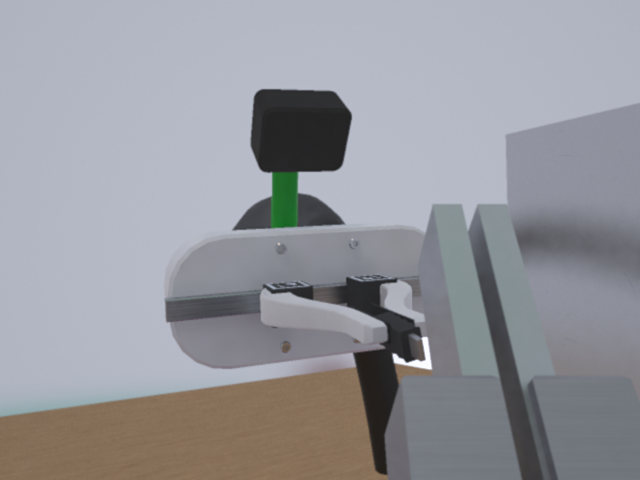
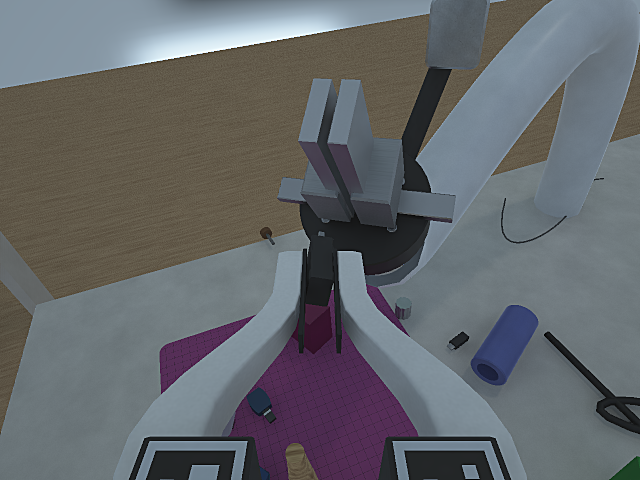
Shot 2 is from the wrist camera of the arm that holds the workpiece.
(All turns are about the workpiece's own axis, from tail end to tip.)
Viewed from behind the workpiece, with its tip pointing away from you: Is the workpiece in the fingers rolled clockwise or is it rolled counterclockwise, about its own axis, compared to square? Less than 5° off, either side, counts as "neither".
clockwise
